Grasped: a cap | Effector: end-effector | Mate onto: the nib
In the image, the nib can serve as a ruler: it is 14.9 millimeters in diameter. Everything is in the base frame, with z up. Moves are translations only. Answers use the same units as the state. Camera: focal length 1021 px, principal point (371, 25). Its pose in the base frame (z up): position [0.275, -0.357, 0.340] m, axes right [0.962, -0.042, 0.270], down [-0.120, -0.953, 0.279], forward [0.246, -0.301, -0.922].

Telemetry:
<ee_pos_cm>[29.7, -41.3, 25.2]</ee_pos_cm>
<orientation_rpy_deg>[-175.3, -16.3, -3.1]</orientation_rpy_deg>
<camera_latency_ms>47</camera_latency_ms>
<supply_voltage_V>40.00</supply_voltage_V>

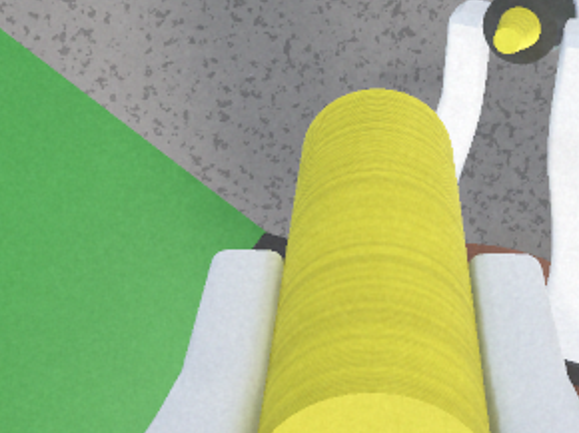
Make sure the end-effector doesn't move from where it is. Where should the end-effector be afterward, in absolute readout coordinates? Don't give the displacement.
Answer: [29.7, -41.3, 25.2]

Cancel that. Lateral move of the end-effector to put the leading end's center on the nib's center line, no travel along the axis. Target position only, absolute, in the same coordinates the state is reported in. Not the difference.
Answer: [30.2, -40.9, 25.5]
